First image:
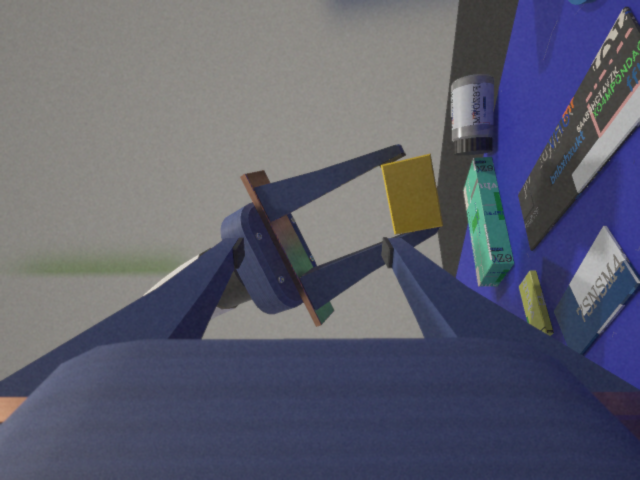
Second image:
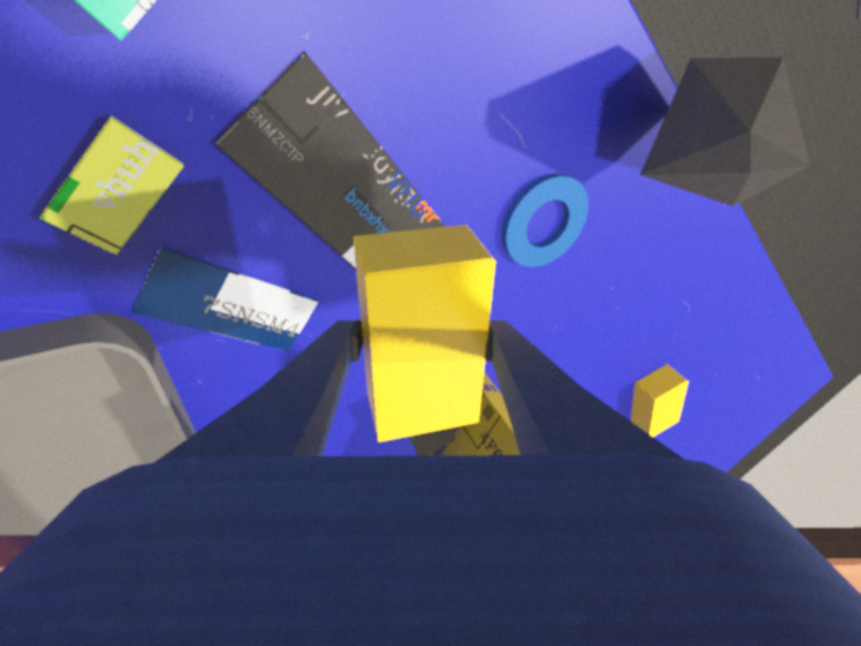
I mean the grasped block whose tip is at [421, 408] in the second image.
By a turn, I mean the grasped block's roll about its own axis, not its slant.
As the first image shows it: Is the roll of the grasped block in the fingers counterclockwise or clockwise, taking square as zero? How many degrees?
14 degrees clockwise
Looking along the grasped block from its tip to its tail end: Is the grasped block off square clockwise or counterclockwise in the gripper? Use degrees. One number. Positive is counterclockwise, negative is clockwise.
-14
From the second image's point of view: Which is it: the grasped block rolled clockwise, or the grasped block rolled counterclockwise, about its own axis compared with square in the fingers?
counterclockwise
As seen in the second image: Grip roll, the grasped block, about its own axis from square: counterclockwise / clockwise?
counterclockwise
